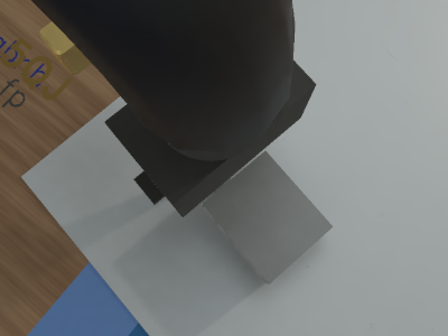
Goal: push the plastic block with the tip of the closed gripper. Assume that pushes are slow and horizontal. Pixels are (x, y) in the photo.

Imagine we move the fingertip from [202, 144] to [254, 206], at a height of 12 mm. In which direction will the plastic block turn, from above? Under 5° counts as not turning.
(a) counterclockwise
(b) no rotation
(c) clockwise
b
